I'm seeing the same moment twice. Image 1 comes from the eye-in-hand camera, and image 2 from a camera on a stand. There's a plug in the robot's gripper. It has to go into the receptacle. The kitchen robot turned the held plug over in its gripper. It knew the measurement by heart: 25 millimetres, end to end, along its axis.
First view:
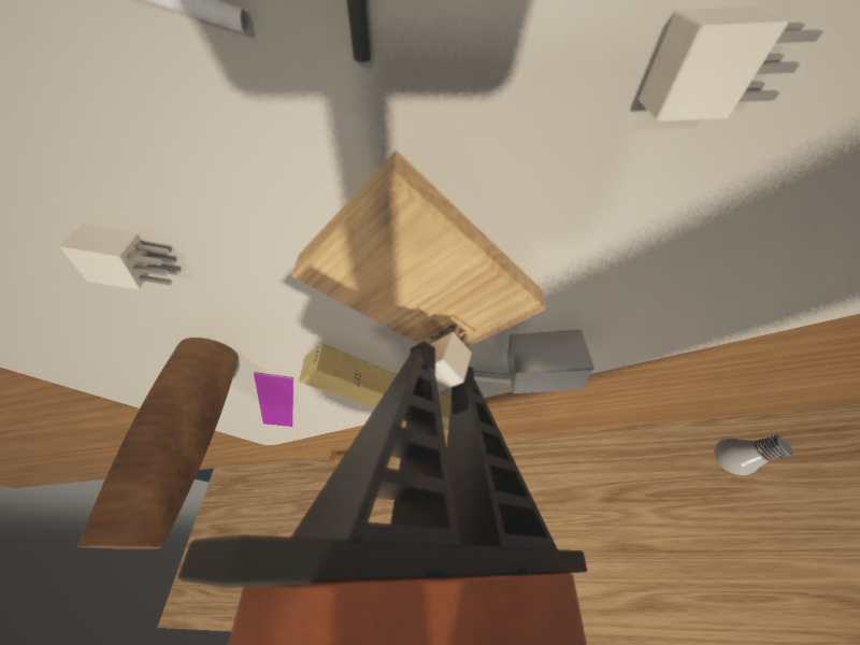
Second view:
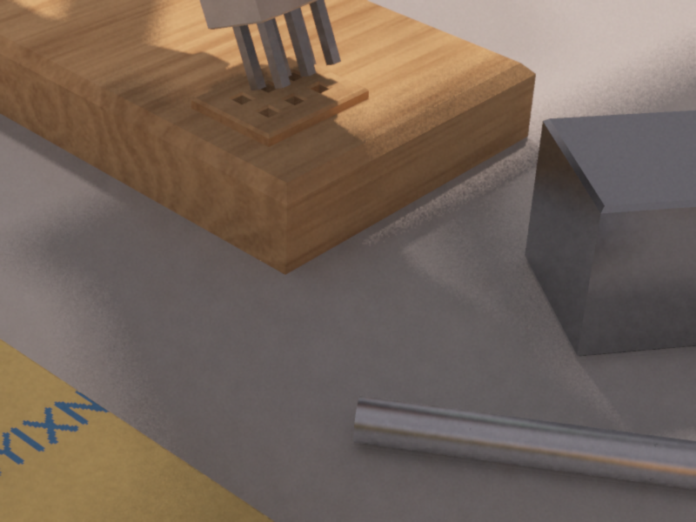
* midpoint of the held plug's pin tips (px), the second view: [296, 75]
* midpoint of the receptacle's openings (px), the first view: [446, 335]
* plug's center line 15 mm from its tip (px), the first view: [442, 359]
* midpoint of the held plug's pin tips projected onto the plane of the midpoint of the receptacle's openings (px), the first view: [451, 332]
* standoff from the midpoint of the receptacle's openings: 1 mm
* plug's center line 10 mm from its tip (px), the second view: [276, 5]
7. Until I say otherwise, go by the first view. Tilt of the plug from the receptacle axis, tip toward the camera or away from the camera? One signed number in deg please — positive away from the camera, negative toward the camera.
19
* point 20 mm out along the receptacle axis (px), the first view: [448, 379]
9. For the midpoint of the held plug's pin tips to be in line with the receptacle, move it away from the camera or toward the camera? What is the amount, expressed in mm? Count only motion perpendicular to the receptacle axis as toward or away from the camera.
2 mm away
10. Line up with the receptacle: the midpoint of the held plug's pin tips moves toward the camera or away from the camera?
away
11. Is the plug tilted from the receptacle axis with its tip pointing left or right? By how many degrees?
15° right
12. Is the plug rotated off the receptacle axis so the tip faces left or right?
right
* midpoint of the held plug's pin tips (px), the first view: [451, 335]
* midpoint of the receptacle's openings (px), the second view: [281, 92]
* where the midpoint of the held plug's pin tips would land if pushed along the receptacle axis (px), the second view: [296, 85]
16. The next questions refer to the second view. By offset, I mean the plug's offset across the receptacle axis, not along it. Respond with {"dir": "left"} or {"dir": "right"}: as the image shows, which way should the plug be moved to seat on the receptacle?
{"dir": "left"}
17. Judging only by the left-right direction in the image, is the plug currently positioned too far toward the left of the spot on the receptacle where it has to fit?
No
